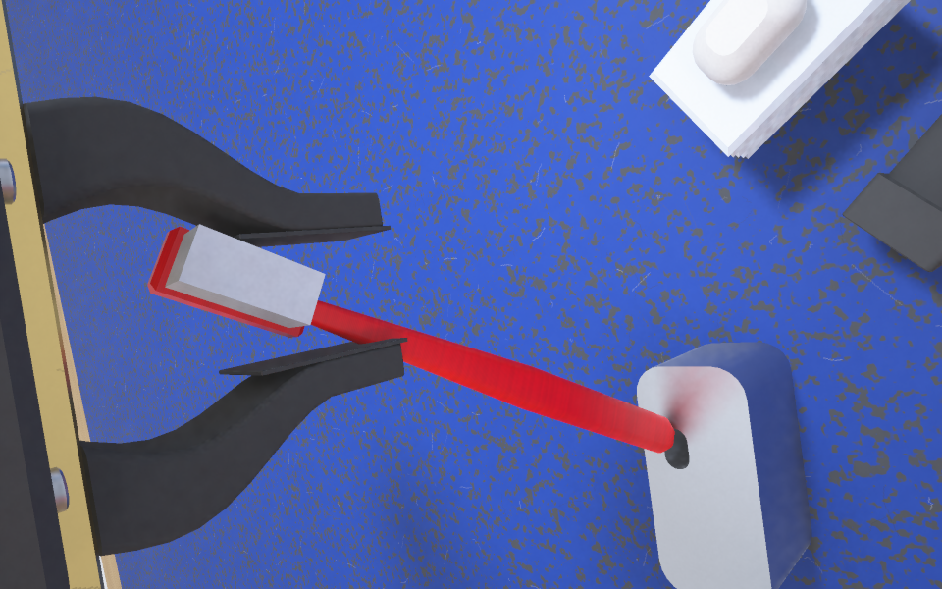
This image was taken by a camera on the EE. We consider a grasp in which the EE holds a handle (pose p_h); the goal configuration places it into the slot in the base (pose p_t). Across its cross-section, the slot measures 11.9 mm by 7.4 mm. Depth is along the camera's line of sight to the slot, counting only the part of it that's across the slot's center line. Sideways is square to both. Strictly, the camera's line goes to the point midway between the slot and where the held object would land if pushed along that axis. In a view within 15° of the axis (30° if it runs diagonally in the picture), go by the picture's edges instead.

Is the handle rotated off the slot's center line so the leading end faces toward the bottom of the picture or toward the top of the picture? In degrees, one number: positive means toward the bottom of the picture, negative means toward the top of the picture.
27.0
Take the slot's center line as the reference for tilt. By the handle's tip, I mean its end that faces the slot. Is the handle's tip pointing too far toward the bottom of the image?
Yes
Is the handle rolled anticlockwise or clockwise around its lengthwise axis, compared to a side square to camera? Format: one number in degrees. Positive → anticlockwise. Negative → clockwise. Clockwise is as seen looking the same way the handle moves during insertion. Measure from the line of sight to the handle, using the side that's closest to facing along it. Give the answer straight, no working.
11.7
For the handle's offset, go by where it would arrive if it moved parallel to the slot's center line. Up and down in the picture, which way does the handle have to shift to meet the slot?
Down
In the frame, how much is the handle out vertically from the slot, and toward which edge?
3.6 mm, toward the top edge
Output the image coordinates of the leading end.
(668, 437)
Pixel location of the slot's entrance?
(675, 448)
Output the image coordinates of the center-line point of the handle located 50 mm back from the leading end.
(547, 394)
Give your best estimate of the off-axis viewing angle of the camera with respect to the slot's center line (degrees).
32.5°
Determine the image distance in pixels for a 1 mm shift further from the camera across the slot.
3.0
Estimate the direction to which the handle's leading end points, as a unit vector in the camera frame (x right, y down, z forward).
[0.76, 0.33, 0.56]
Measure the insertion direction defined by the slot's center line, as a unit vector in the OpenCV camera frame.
[0.69, -0.12, 0.72]
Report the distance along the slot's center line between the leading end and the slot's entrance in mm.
1.6 mm
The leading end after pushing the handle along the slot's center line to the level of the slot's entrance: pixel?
(671, 436)
